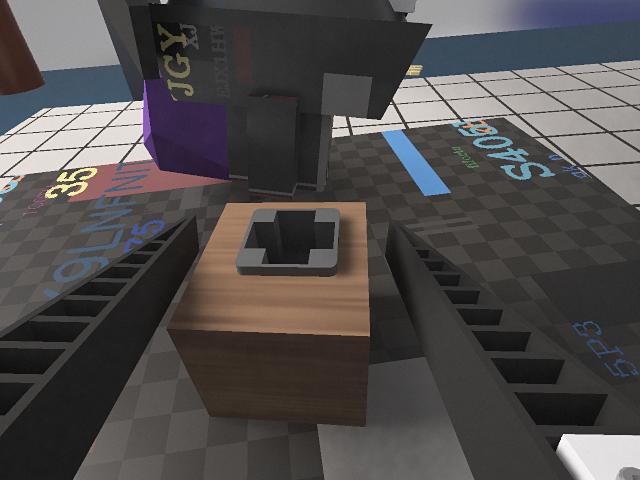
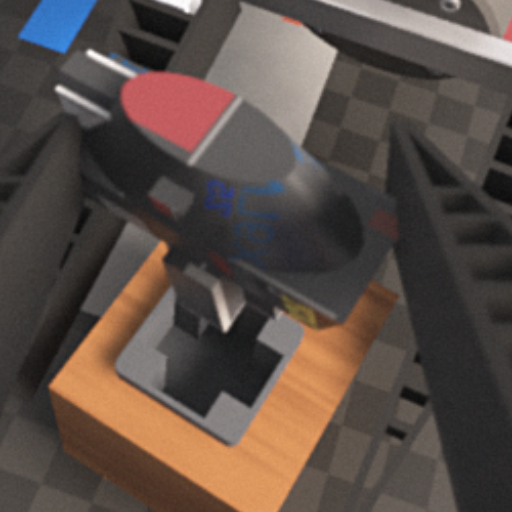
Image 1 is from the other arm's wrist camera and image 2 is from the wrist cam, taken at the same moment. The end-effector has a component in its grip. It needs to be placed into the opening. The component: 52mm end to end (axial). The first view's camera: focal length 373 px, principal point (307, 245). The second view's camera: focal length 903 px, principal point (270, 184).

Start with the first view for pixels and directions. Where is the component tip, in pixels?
(280, 179)
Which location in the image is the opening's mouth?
(290, 234)
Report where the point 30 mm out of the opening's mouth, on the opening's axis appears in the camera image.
(279, 145)
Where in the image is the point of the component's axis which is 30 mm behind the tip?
(283, 51)
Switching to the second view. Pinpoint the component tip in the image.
(238, 269)
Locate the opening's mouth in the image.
(212, 347)
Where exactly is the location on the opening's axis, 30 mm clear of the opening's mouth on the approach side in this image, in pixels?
(223, 286)
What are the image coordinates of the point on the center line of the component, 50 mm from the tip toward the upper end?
(208, 132)
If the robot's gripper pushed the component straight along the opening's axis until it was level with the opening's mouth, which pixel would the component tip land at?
(227, 319)
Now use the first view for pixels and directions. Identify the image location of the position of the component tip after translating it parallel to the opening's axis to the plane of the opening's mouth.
(289, 249)
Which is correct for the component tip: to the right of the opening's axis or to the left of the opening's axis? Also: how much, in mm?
left, 0.9 mm
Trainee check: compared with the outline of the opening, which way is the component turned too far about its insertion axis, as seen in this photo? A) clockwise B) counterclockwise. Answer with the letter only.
A
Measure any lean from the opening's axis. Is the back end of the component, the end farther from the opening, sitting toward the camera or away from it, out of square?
Away from it
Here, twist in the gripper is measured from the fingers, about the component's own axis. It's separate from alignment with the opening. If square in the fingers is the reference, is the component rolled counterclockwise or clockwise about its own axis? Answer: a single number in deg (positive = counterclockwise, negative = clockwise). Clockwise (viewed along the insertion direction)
-32
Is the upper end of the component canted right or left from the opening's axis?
right
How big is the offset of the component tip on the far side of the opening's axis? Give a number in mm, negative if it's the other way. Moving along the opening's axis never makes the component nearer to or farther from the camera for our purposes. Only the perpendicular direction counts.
-7.2
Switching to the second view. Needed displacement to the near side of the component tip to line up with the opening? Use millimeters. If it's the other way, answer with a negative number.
6.9
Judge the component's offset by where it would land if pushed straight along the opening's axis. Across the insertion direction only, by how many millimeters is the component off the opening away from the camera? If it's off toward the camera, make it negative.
+6.9 mm
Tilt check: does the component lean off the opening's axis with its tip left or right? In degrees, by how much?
right, 10°
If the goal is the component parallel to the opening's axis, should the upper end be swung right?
yes
